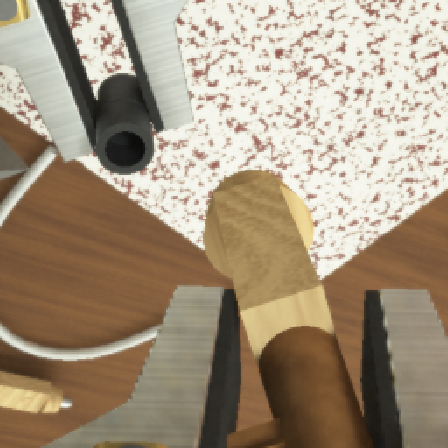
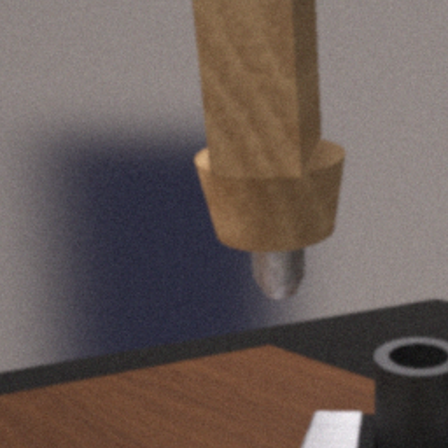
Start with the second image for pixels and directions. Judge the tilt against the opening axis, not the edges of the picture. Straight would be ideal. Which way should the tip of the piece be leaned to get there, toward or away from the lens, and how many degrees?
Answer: Toward the lens, 6°
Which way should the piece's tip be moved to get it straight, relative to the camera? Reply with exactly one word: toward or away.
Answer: toward
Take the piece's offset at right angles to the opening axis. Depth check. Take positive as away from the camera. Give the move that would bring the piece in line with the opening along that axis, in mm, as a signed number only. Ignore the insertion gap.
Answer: -14.2
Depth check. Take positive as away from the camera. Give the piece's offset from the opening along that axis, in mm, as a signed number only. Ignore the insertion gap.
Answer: +14.2
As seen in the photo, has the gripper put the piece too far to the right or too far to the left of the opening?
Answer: It has put it too far to the left.
